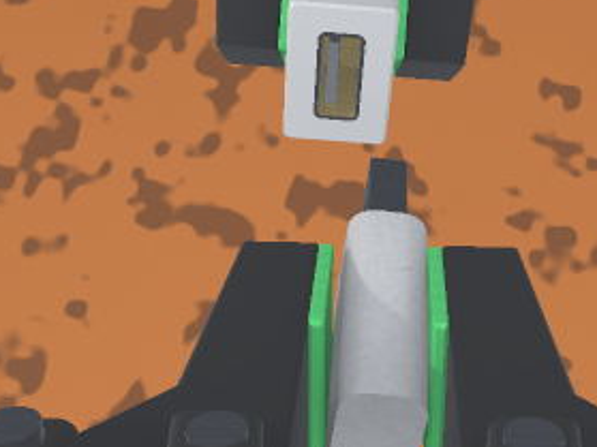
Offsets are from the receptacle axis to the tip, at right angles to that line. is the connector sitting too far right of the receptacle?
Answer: yes

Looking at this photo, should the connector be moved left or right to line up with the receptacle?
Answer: It should be moved left.

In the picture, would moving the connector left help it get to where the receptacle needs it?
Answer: Yes

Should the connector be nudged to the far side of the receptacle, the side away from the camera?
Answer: No

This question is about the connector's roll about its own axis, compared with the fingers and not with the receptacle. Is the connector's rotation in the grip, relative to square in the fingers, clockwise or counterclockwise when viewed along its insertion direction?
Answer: Clockwise

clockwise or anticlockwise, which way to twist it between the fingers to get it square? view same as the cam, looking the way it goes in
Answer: anticlockwise

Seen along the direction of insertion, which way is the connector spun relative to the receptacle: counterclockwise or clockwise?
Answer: It's spun clockwise.

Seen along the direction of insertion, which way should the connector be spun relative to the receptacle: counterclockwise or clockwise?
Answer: It should be spun counterclockwise.
